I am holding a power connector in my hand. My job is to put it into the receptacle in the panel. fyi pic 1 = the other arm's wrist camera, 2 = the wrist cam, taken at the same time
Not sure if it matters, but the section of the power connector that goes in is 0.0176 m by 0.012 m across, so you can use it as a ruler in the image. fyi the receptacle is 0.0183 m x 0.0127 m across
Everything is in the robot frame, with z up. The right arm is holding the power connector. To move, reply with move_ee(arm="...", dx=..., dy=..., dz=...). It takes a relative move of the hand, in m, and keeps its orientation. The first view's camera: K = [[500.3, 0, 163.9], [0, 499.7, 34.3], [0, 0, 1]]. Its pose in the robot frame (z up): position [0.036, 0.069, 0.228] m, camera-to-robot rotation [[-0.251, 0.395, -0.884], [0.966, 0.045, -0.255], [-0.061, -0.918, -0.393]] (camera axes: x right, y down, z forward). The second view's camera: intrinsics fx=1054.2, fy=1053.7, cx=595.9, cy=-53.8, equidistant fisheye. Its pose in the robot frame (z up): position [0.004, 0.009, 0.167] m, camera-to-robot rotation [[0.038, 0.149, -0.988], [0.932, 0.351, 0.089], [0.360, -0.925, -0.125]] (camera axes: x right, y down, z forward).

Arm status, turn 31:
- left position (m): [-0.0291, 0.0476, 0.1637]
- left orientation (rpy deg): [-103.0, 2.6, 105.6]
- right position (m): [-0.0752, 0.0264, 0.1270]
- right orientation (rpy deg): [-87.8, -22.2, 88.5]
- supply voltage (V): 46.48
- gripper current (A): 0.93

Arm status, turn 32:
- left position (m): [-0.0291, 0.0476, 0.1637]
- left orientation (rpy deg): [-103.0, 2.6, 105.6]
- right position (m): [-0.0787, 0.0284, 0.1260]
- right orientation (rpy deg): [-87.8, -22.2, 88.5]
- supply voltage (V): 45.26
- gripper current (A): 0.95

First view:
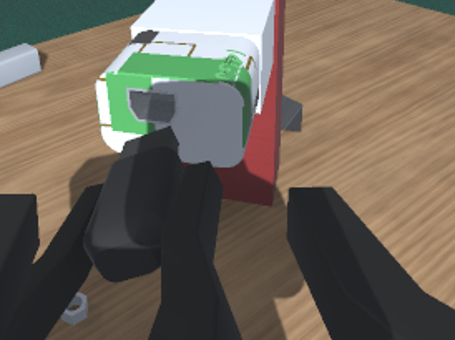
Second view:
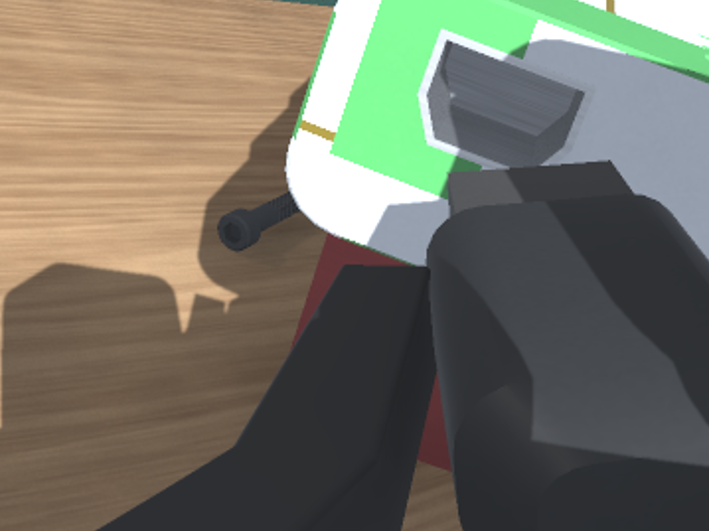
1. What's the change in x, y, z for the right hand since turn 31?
[-0.0035, 0.0020, -0.0010]

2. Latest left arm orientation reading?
[-103.0, 2.6, 105.6]

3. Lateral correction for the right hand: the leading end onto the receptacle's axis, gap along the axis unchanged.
move_ee(arm="right", dx=-0.0004, dy=-0.0072, dz=0.0039)

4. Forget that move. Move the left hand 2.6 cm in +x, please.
move_ee(arm="left", dx=0.0260, dy=0.0000, dz=0.0000)
